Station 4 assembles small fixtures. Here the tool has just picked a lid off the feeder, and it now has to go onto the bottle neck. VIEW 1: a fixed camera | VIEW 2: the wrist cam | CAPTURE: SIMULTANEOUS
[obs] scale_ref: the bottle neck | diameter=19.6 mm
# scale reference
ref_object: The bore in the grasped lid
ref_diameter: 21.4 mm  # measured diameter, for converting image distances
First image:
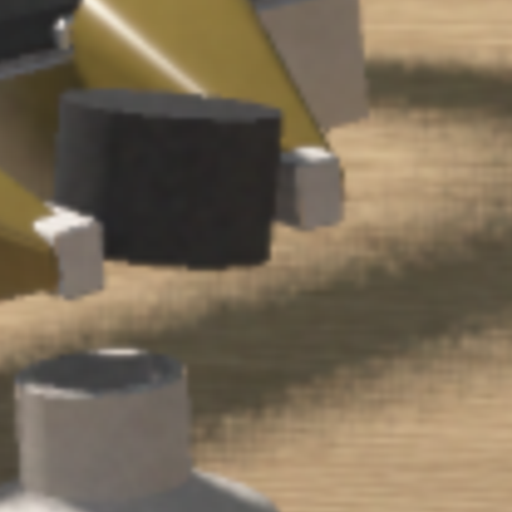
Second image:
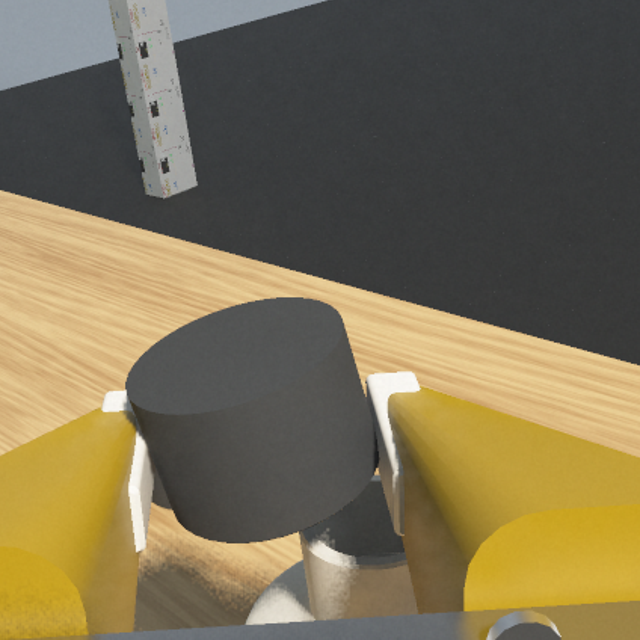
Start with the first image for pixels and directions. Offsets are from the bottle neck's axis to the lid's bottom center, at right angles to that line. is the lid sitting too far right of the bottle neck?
yes
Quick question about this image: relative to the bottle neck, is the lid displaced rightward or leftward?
It's displaced rightward.
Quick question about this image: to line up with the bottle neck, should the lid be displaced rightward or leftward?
It should be displaced leftward.
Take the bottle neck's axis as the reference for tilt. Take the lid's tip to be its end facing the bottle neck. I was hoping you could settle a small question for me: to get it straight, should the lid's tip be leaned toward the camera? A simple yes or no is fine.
No
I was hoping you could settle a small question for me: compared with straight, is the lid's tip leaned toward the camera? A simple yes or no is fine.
Yes
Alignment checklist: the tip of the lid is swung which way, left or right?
left
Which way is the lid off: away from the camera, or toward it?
away
